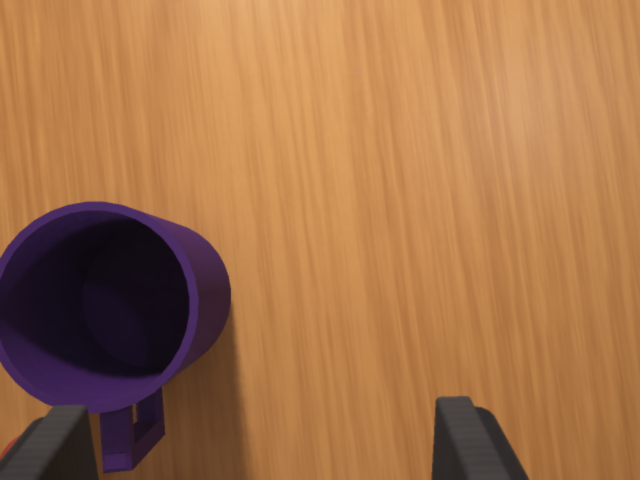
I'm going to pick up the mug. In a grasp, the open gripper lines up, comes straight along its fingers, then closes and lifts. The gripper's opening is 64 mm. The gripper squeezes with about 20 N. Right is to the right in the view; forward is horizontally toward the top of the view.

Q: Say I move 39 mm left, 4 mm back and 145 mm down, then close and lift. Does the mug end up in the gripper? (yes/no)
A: no

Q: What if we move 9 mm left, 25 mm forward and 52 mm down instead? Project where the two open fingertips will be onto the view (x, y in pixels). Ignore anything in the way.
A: (140, 305) and (361, 301)

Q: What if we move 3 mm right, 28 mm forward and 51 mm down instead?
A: (180, 295) and (401, 290)

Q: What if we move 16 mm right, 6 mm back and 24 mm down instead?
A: (205, 449) and (478, 442)
